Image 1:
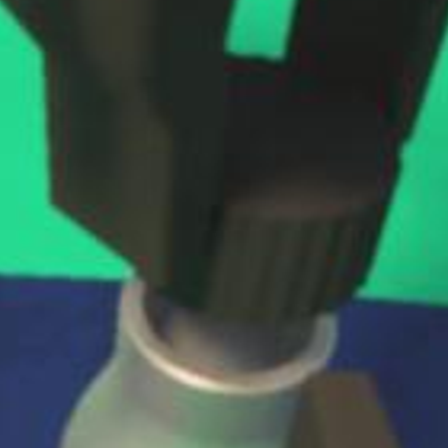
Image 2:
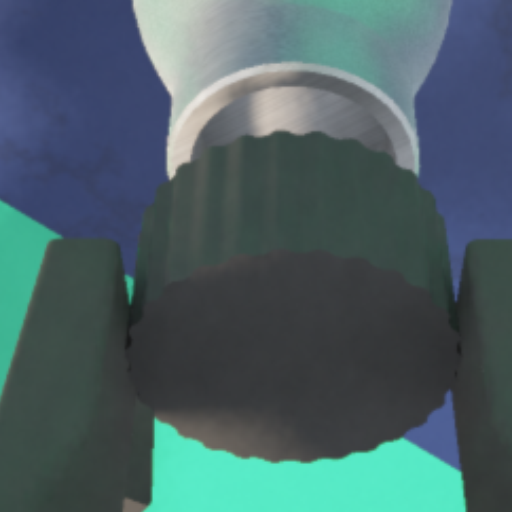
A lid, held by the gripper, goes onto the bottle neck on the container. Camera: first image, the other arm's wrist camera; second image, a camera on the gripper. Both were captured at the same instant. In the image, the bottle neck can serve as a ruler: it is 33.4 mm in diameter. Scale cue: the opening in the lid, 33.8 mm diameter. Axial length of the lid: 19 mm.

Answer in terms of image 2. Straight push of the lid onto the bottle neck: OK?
Yes. It's lined up and straight, so guide it straight on.
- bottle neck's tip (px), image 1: (230, 306)
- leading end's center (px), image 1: (244, 232)
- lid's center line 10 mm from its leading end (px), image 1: (254, 178)
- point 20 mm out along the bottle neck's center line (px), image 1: (250, 207)
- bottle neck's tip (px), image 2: (293, 172)
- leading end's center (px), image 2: (294, 252)
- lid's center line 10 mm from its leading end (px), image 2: (294, 312)
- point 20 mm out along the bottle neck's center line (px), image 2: (294, 282)
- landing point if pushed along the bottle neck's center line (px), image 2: (293, 171)
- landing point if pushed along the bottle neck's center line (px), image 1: (229, 306)
